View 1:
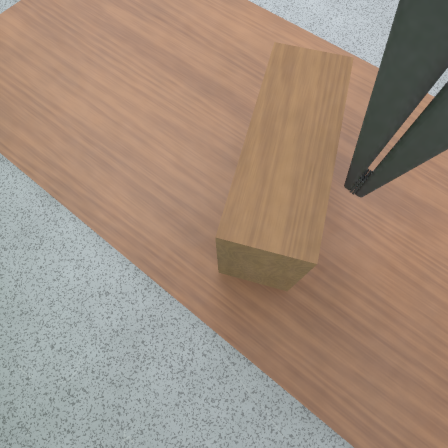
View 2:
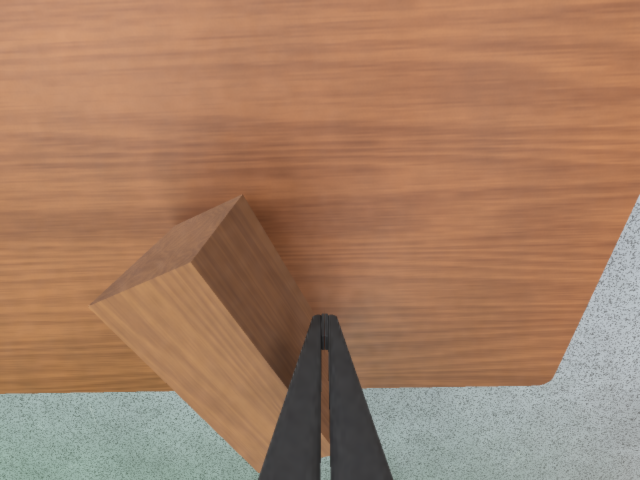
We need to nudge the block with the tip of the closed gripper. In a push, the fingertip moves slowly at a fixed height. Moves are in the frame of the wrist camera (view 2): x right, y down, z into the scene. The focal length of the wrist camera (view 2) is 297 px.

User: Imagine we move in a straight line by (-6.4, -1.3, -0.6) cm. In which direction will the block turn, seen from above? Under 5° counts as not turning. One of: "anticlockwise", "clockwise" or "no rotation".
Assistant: anticlockwise
